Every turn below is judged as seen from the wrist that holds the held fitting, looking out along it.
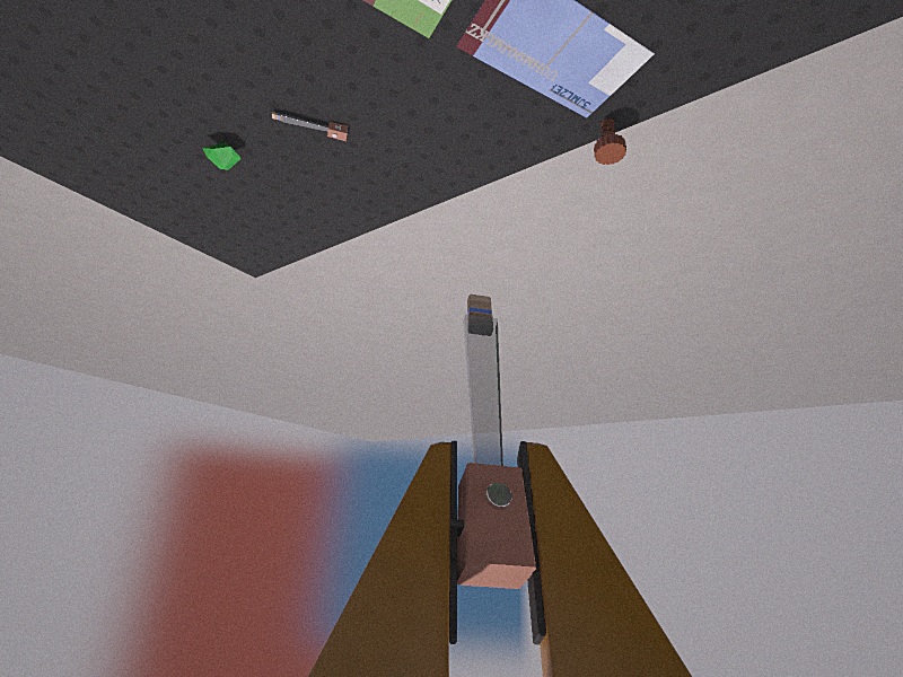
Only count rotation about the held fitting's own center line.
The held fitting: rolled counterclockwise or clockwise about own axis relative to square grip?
clockwise

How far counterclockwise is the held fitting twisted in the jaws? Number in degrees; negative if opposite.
-10
